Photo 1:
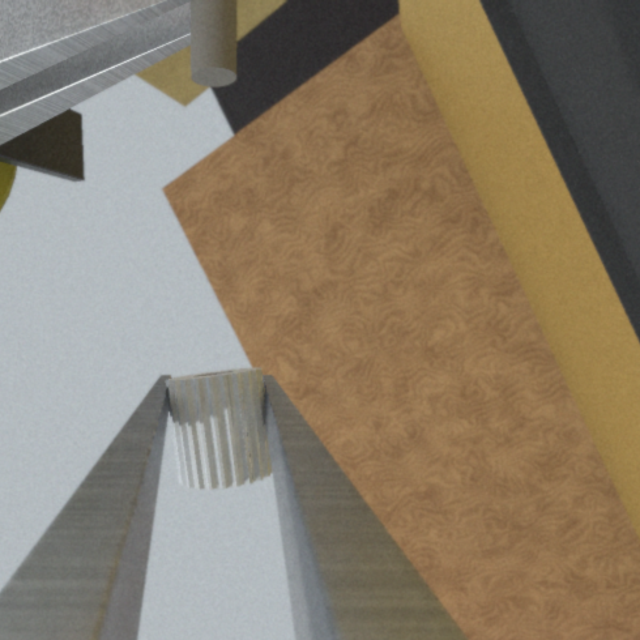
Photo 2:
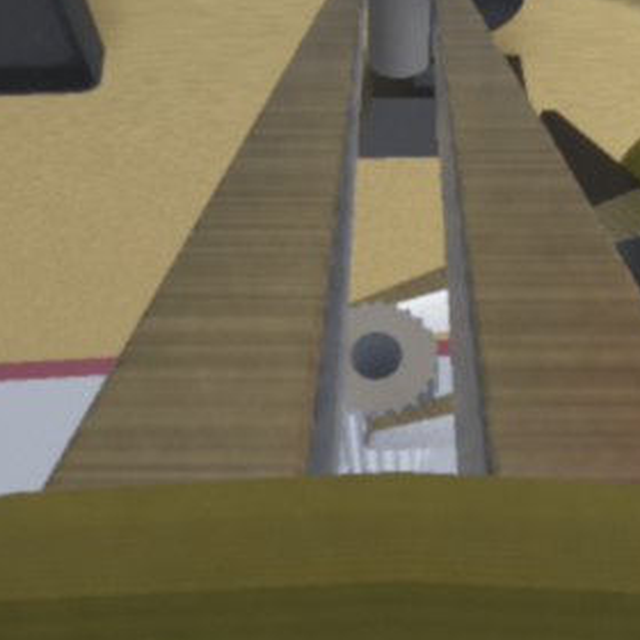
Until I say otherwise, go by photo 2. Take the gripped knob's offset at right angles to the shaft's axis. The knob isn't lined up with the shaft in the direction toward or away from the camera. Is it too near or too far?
Too near

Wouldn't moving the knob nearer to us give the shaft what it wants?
No

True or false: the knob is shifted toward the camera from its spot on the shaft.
True

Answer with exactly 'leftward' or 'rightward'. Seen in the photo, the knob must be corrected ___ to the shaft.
rightward

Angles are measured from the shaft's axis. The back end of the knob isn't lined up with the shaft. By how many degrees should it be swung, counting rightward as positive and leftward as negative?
-2°

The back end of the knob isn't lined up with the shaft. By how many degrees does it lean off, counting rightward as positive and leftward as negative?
+2°

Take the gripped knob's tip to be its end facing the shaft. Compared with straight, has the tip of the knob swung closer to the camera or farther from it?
closer

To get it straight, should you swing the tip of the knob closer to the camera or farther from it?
farther
